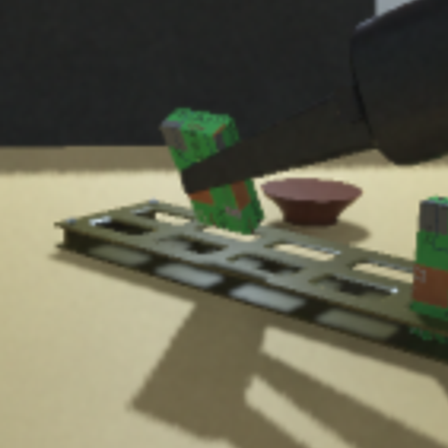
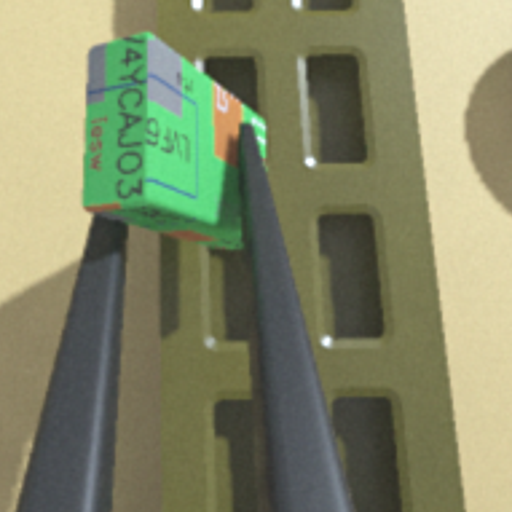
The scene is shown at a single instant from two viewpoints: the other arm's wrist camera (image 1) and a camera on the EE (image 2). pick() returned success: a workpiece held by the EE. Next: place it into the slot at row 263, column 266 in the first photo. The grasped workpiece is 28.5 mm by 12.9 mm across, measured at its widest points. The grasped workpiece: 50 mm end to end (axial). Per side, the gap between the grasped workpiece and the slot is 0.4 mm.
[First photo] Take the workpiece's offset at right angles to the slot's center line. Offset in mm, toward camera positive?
-12 mm
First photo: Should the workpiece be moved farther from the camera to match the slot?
No
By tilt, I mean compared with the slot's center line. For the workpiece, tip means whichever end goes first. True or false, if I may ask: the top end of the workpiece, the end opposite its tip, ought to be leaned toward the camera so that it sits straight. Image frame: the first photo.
False
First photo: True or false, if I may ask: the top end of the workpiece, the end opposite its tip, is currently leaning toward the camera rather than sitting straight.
True
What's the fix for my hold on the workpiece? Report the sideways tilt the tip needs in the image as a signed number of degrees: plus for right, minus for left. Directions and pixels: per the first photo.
-17°
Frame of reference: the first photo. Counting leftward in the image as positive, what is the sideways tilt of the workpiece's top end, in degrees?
17°
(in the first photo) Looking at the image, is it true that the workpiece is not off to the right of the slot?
Yes
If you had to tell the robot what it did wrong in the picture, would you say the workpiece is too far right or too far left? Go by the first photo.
I'd say it's too far left.
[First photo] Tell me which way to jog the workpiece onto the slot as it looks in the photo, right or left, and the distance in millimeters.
Right, 15 millimeters
